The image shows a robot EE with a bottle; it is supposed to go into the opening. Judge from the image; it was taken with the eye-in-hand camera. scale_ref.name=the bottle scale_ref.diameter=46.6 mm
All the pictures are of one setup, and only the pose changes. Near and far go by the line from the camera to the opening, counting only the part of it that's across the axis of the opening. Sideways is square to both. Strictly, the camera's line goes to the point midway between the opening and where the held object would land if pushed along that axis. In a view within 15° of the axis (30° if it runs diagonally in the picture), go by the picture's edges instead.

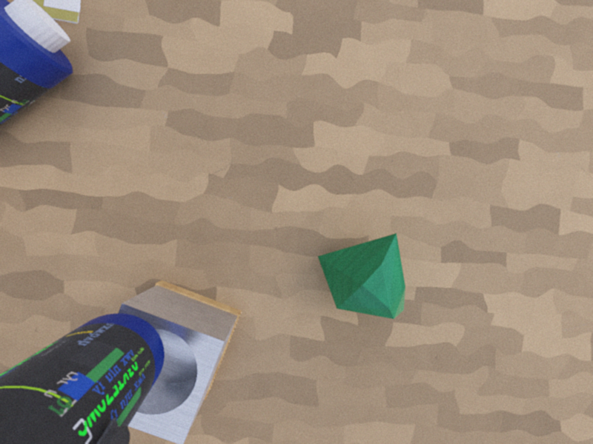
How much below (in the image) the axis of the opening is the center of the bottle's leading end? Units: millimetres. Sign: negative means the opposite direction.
-19

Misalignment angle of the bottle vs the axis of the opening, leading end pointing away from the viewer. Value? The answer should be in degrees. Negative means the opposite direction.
7

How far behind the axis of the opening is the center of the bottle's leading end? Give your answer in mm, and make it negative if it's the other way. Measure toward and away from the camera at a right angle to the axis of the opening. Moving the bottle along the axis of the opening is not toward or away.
2

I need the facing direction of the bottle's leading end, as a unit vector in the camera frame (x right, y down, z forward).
[-0.18, 0.00, 0.98]

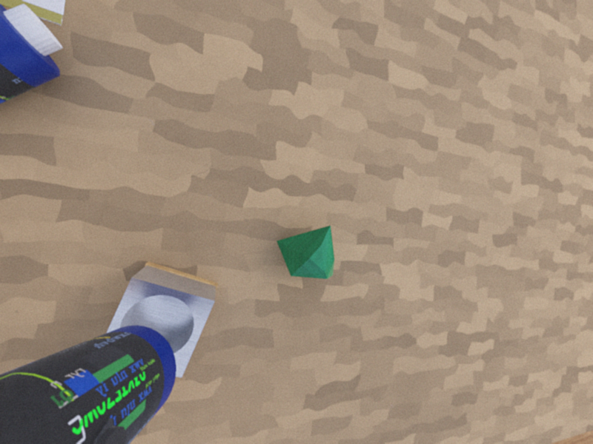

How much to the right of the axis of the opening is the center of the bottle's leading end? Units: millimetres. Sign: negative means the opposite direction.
-1

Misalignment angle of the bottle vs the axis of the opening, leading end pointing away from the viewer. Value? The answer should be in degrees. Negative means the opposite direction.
6

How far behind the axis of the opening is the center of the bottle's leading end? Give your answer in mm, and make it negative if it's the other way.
-3

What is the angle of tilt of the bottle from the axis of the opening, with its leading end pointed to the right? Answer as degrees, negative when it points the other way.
20

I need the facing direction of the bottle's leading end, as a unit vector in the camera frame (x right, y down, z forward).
[-0.03, 0.17, 0.99]

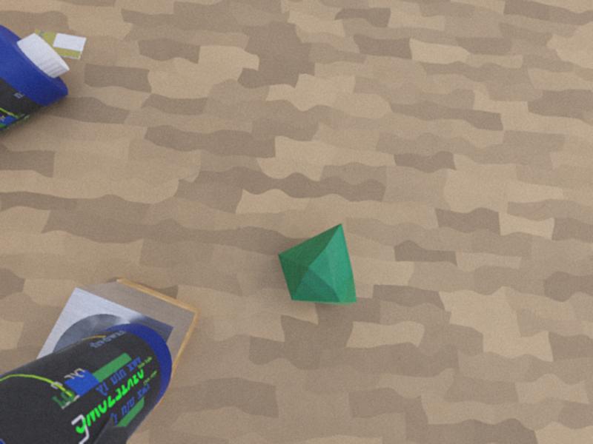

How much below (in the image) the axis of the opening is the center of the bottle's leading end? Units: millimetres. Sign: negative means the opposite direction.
12

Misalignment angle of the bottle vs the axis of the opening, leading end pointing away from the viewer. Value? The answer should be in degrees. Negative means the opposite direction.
1

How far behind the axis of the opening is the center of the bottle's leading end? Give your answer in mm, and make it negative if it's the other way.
-14

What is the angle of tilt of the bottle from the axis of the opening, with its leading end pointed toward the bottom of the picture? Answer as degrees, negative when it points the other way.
-2

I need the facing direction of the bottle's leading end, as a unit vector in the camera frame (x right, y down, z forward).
[-0.08, 0.14, 0.99]
